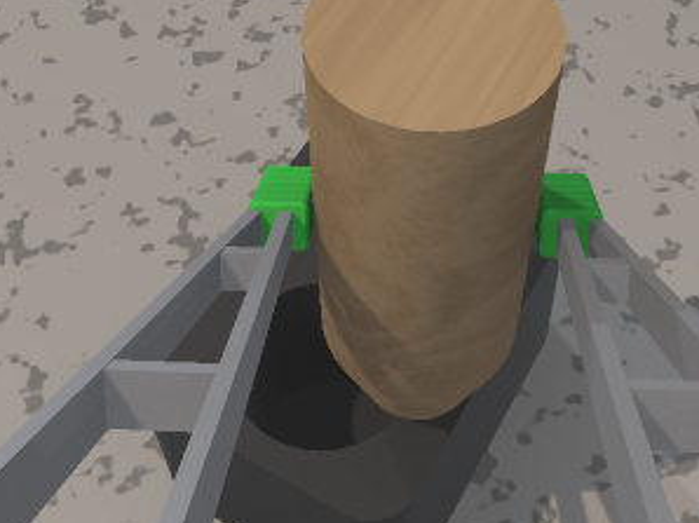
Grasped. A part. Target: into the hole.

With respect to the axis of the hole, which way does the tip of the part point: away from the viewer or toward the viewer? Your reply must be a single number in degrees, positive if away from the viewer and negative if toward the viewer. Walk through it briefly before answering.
If it were straight, the part would be seen about 28° from end-on
It's seen about 28° from end-on
Its rear end leans 28 - 28 = 0°
So: 0
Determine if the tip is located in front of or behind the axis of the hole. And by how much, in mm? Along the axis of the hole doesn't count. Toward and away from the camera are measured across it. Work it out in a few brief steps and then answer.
Tip at (416, 369), hole at (323, 362)
Gap along the axis ≈ 1.5 mm
Pushed straight in, it lands at (416, 373)
Its miss has a component of 16.0 px toward the viewer
Scale that way ≈ 5.09 px/mm
Offset = 16.0 / 5.09 = 3.1 mm
So: In front, 3.1 mm
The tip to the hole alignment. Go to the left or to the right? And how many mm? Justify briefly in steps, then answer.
Tip at (416, 369), hole at (323, 362)
Gap along the axis ≈ 1.5 mm
Pushed straight in, it lands at (416, 373)
Its miss has a component of 91.9 px to the right
Scale that way ≈ 5.64 px/mm
Offset = 91.9 / 5.64 = 16.3 mm
So: Left, 16.3 mm
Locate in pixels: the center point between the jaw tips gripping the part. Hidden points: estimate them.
(424, 191)
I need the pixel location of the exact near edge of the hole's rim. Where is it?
(325, 450)
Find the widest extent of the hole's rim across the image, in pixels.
186 px
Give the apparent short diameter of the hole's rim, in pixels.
166 px
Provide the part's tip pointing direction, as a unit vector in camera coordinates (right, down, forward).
[0.01, 0.66, 0.75]
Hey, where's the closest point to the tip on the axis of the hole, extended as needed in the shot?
(323, 358)
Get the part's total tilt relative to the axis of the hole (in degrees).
1°
